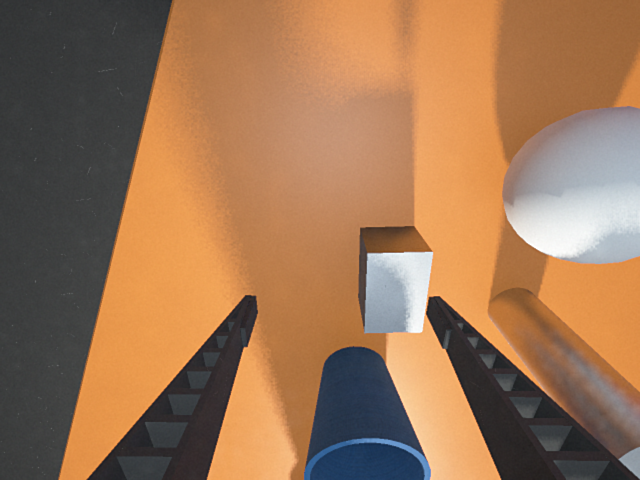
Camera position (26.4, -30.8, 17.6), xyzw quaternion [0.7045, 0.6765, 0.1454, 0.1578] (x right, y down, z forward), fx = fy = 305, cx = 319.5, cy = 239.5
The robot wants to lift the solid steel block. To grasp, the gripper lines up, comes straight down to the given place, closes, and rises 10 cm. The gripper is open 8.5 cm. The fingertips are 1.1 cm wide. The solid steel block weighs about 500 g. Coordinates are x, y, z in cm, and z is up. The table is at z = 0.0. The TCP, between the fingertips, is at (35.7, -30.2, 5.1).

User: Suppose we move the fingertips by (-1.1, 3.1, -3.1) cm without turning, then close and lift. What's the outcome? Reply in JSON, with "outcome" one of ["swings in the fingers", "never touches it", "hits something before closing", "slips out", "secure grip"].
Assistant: {"outcome": "secure grip"}

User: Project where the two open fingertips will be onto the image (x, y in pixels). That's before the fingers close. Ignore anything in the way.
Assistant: (318, 254) and (466, 255)

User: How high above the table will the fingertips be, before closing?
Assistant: 2.0 cm

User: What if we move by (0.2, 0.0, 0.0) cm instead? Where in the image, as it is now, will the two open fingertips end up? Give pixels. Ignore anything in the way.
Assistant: (257, 307) and (426, 308)

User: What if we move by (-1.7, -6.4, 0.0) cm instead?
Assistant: (122, 278) and (297, 279)

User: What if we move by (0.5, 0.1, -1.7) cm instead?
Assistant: (266, 293) and (418, 294)

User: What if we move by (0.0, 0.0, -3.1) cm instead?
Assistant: (267, 271) and (410, 272)

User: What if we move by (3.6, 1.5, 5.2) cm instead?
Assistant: (281, 456) and (496, 458)

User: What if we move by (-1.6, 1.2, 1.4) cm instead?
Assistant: (273, 292) and (467, 293)

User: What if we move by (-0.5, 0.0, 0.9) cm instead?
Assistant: (252, 306) and (433, 307)
